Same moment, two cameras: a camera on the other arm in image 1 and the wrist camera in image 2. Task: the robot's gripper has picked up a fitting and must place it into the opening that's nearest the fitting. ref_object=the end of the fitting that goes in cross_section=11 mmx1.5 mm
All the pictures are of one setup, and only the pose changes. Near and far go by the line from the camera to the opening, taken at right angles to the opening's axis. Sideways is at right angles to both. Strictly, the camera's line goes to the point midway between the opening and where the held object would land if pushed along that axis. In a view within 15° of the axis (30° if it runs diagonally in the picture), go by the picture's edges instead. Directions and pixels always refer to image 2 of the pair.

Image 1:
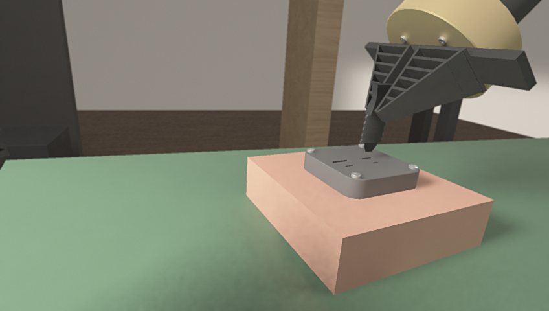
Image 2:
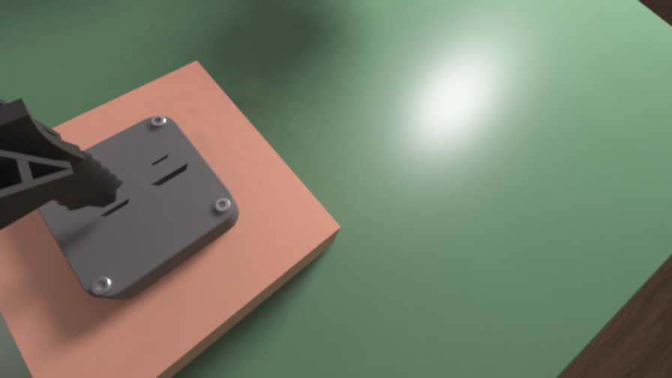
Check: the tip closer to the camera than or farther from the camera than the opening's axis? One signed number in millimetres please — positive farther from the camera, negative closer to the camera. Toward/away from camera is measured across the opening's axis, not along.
0

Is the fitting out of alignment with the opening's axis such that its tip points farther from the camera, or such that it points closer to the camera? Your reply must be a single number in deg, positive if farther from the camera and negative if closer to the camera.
-5.1
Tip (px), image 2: (109, 203)

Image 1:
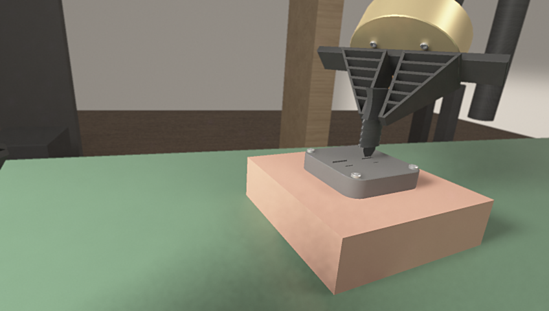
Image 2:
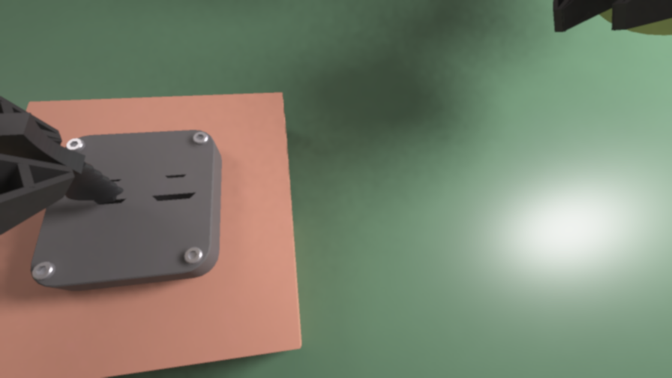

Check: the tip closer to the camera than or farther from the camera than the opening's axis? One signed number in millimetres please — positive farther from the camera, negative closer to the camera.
0

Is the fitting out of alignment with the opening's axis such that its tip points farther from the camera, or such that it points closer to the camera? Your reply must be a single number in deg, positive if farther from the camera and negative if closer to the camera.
0.0
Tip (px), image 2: (107, 201)

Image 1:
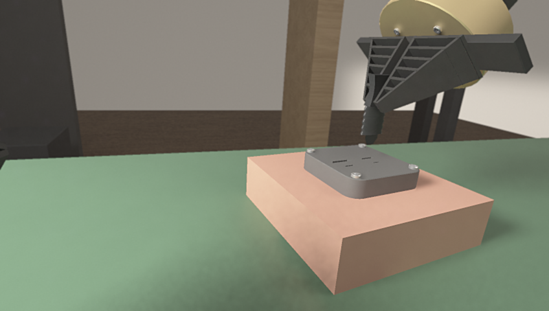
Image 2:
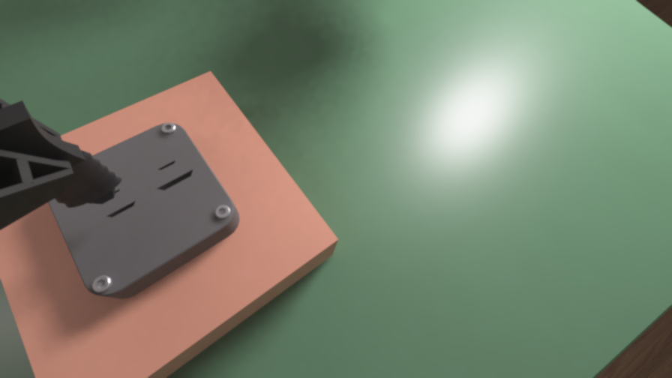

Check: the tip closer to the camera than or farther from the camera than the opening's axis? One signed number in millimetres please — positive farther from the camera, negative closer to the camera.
0

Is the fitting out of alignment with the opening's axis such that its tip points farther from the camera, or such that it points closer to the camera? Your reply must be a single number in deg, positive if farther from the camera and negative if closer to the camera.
-0.1
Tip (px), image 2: (107, 200)
